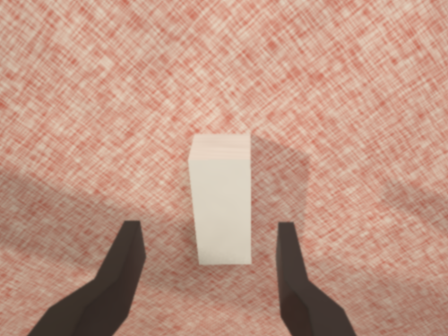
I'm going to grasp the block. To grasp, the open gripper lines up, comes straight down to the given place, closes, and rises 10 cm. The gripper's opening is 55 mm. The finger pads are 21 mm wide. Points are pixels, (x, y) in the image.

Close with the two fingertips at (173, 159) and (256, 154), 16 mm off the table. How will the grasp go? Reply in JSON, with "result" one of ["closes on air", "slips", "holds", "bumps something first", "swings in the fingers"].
{"result": "holds"}
